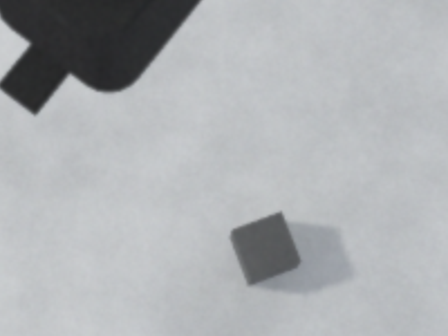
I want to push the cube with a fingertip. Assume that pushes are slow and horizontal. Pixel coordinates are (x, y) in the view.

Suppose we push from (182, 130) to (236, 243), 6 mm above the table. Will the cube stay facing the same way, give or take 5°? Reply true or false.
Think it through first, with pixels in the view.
In the view, it goes mostly down.
The center of mass is at (264, 249).
The push's line passes left of the center of mass.
Pushing down, left of the center of mass, turns it counterclockwise.
Answer: false
